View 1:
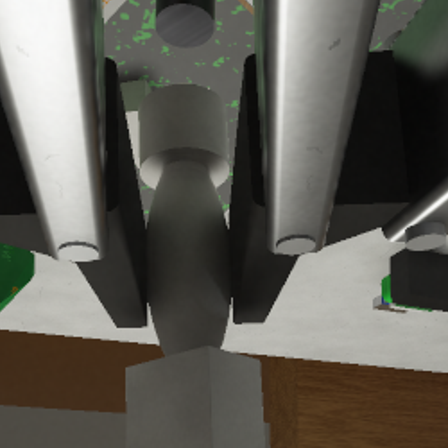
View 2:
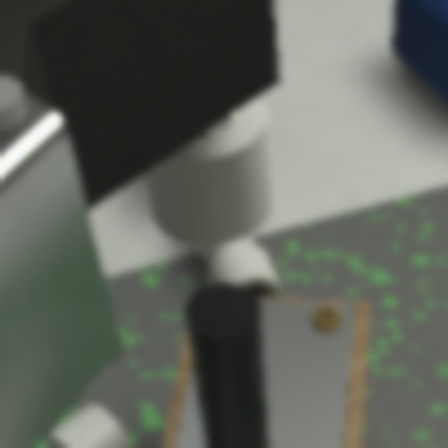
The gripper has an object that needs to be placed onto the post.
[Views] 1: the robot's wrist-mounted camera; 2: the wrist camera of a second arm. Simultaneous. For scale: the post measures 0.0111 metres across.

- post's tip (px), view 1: (184, 26)
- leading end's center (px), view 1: (182, 111)
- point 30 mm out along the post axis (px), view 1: (180, 173)
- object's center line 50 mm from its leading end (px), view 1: (192, 379)
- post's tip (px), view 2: (223, 309)
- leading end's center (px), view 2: (212, 207)
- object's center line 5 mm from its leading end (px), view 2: (207, 173)
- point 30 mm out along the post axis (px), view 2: (203, 120)
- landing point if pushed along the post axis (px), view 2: (223, 309)
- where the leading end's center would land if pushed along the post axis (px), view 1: (184, 27)
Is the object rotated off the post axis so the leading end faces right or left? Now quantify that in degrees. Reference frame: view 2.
right, 2°
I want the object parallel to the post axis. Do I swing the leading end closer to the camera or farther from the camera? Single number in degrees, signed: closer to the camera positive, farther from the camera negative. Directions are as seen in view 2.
-3
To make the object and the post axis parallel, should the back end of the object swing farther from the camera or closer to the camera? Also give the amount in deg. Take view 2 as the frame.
closer, 3°
